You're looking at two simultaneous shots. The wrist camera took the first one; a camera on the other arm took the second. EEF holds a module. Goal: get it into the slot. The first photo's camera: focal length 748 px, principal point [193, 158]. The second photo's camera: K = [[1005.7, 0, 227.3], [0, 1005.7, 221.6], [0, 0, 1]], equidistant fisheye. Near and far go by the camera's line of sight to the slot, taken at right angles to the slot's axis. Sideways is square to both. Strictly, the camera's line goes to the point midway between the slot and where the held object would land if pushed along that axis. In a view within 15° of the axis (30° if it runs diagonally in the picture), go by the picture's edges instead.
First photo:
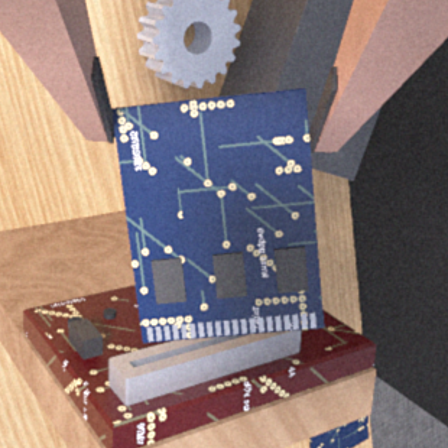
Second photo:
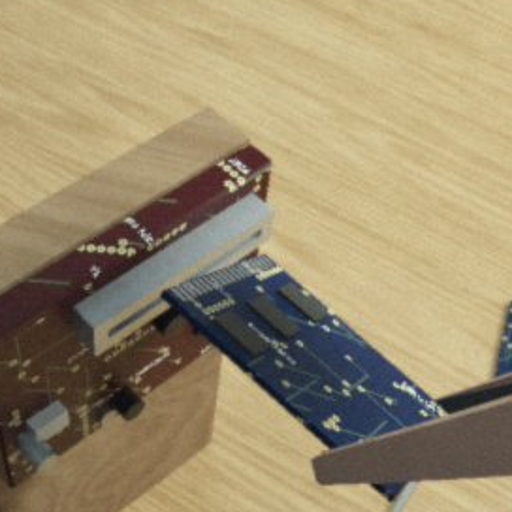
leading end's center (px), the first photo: [233, 334]
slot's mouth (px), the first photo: [210, 342]
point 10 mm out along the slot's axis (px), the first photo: [211, 306]
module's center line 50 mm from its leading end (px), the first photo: [210, 125]
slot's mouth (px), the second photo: [188, 281]
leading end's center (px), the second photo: [216, 272]
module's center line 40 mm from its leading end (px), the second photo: [366, 404]
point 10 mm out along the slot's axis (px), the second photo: [220, 310]
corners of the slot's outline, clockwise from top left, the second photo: [108, 330], [262, 228], [260, 235], [108, 338]
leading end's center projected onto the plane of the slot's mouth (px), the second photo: [191, 250]
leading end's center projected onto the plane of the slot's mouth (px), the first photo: [231, 362]
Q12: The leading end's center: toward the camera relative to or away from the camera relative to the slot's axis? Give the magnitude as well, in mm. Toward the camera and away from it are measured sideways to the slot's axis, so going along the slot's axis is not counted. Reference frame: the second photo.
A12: toward, 8.5 mm
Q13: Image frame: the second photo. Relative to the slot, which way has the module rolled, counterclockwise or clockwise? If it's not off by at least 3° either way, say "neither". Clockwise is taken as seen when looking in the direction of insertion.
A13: clockwise
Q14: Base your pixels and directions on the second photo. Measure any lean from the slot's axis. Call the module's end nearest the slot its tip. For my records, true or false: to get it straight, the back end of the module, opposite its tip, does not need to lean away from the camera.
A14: True
